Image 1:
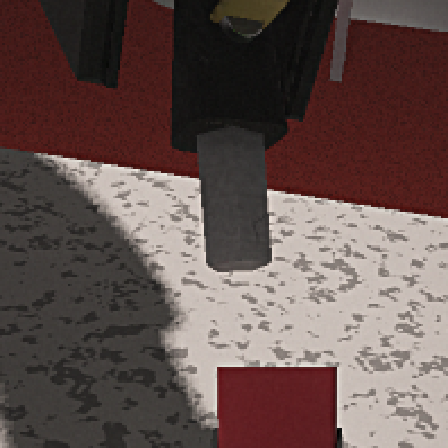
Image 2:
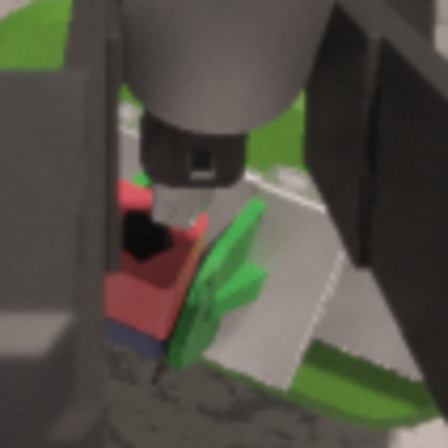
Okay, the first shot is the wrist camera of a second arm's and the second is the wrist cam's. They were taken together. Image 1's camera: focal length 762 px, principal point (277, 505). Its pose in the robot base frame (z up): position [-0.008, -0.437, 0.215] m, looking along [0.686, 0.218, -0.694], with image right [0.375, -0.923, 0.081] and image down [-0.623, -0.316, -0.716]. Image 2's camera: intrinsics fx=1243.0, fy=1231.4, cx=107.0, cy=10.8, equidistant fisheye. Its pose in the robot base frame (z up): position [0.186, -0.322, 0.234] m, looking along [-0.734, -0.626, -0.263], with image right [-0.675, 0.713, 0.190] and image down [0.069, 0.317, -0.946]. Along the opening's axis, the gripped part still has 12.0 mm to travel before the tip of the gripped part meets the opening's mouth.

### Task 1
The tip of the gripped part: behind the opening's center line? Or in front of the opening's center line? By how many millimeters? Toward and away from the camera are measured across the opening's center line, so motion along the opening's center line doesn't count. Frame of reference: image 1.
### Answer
Behind, 0.5 mm
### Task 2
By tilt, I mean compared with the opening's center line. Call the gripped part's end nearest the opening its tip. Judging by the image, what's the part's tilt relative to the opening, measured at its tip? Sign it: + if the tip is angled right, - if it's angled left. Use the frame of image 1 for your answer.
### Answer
4°
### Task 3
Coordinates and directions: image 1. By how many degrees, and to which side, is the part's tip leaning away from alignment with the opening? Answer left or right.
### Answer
4 degrees, right
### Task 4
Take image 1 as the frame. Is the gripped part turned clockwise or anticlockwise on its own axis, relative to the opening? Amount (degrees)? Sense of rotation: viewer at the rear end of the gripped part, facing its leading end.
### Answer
Anticlockwise, 26°
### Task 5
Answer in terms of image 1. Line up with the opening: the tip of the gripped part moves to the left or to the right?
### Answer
Right
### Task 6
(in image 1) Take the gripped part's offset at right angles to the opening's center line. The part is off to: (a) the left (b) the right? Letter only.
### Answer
a
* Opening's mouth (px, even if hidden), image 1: (277, 369)
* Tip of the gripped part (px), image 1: (238, 266)
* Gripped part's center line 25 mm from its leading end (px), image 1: (222, 41)
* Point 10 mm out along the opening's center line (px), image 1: (277, 283)
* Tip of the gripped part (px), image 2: (178, 205)
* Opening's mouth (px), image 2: (144, 234)
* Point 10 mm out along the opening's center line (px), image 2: (146, 196)
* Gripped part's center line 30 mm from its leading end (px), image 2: (209, 68)
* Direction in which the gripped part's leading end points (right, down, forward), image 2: [-0.06, 0.61, 0.79]
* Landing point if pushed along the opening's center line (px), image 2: (174, 250)
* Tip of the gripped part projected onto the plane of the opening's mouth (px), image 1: (239, 369)
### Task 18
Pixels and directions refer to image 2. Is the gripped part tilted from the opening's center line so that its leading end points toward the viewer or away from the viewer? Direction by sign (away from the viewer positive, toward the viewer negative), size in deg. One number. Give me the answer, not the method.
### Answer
1
